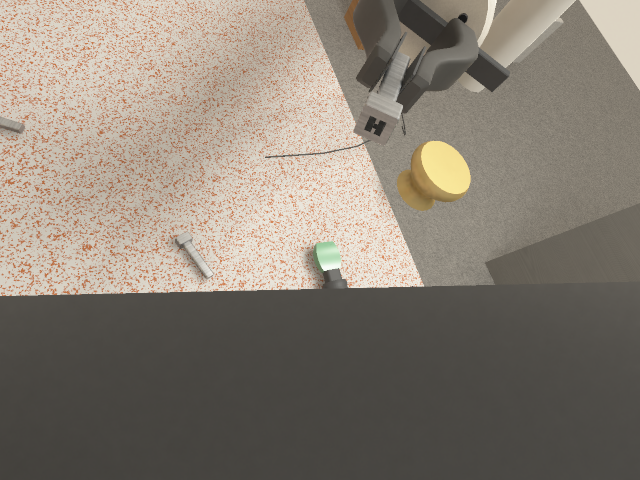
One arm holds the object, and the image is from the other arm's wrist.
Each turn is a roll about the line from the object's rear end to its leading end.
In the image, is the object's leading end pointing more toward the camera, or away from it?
toward

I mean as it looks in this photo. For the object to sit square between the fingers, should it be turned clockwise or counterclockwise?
clockwise
